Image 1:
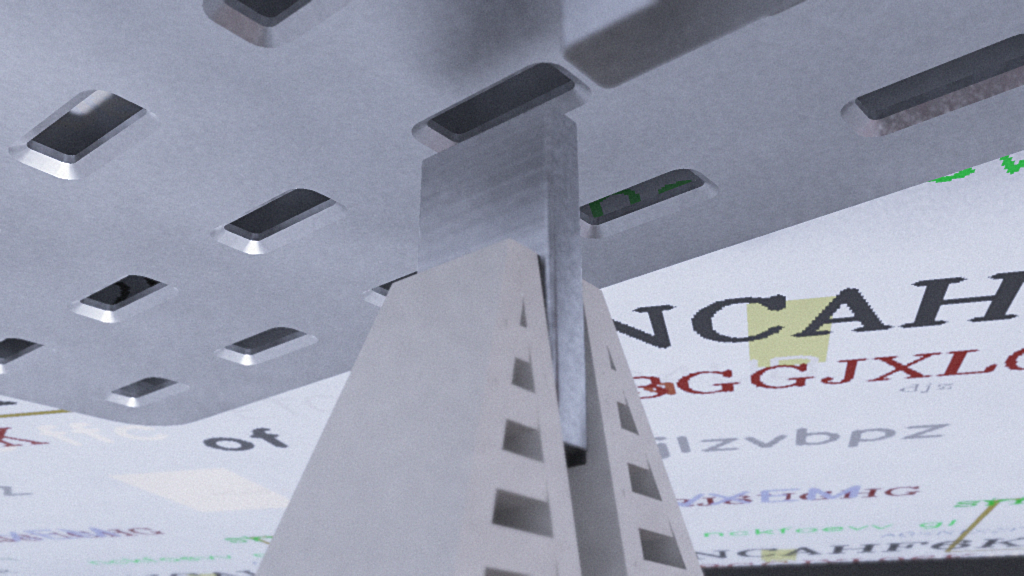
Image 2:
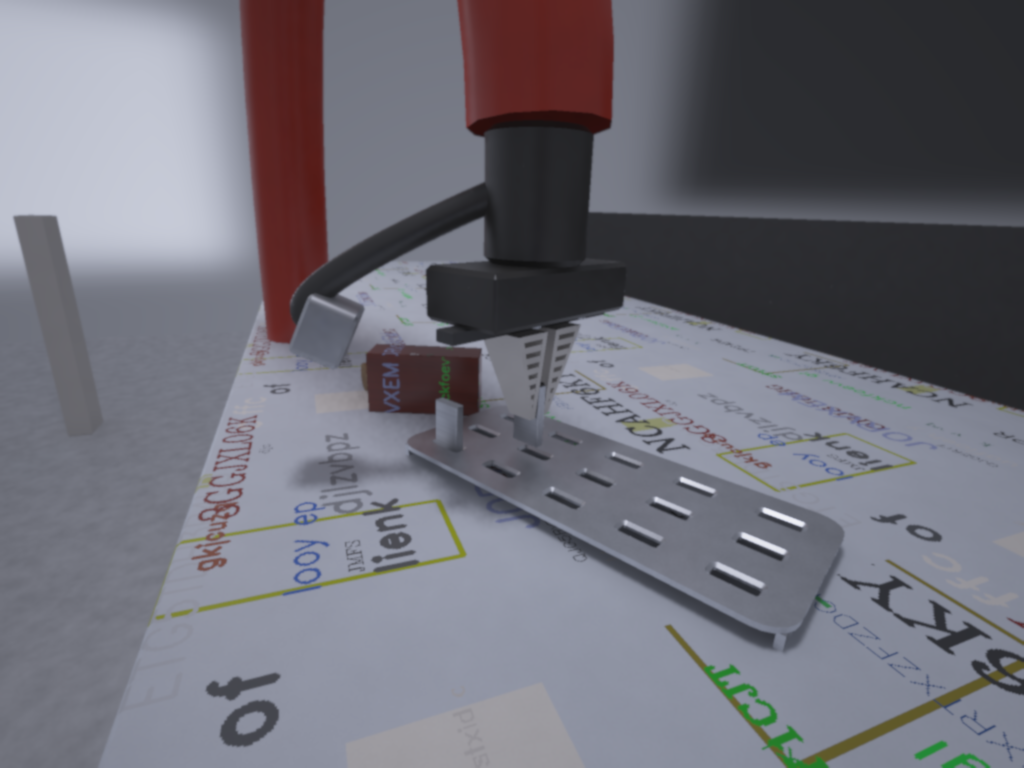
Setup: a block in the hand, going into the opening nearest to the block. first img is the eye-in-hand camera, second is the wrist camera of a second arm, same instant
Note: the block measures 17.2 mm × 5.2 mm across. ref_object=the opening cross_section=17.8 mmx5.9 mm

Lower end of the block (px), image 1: (496, 143)
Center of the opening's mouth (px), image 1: (498, 114)
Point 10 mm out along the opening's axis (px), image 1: (498, 193)
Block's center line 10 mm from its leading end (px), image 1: (496, 229)
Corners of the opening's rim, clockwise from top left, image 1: (422, 132), (545, 69), (579, 95), (457, 153)
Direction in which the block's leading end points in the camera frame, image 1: [0.00, -0.91, 0.41]
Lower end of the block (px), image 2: (527, 441)
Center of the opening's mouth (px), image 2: (535, 452)
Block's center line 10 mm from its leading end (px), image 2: (528, 424)
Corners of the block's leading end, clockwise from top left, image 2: (512, 437), (518, 435), (542, 444), (536, 447)
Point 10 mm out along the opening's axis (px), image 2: (536, 435)
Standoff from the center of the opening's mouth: 0.67 cm
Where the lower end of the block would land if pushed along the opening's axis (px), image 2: (526, 452)
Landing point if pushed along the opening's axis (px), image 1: (497, 89)
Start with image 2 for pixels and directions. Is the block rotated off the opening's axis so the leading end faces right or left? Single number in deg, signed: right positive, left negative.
0
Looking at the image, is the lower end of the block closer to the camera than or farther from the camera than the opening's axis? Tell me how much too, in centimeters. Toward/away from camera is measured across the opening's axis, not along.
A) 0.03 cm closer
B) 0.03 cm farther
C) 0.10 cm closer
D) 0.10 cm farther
C
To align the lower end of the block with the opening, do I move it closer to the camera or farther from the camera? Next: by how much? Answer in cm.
0.10 cm farther
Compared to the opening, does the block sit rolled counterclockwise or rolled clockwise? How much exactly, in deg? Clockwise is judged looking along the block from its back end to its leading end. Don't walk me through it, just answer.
1° clockwise
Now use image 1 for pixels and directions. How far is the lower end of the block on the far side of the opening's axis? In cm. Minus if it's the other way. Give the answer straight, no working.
-0.47
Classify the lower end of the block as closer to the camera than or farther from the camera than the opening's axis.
Closer
